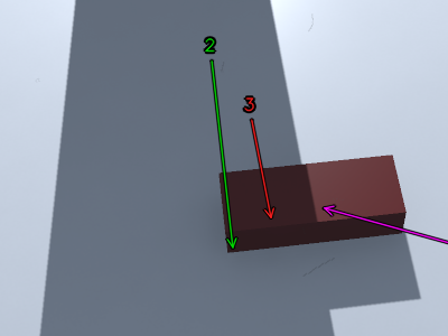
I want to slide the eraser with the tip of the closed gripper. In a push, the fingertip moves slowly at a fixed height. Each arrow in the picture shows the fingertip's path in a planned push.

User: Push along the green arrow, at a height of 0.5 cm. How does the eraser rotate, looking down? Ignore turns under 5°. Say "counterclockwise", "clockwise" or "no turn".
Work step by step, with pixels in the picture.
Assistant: The push goes from (211, 60) to (232, 247).
In the picture, it goes mostly down.
The center of mass is at (310, 203).
The push's line passes left of the center of mass.
Pushing down, left of the center of mass, turns it counterclockwise.
Answer: counterclockwise
